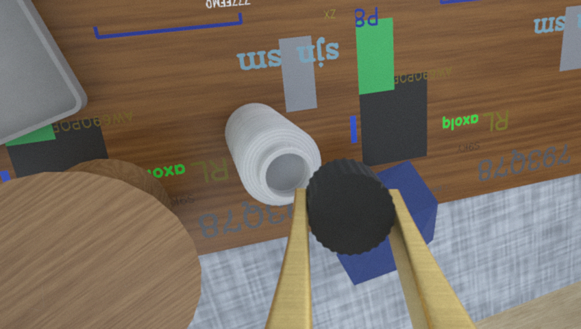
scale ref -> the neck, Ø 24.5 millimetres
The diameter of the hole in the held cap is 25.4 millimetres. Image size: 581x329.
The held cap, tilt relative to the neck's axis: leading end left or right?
Right
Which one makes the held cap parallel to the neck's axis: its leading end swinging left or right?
Left
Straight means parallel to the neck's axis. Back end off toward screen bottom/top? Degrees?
Toward screen top, 2°
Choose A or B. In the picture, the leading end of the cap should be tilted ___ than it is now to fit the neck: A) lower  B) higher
B
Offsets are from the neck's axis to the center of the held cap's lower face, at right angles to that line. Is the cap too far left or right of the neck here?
right
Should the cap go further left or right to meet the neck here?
left
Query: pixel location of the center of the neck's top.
[288, 175]
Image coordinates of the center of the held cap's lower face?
[343, 195]
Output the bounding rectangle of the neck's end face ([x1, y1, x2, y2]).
[261, 149, 314, 201]
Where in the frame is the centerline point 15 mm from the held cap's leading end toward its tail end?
[349, 209]
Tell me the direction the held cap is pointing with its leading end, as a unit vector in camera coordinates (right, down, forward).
[0.00, -0.25, 0.97]
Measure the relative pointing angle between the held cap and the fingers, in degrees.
22
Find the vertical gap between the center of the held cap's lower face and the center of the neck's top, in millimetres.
26.3
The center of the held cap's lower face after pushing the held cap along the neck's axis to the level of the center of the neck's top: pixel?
[321, 174]
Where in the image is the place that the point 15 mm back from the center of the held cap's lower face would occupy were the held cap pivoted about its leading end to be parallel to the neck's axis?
[359, 210]
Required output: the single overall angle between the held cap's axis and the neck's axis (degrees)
14
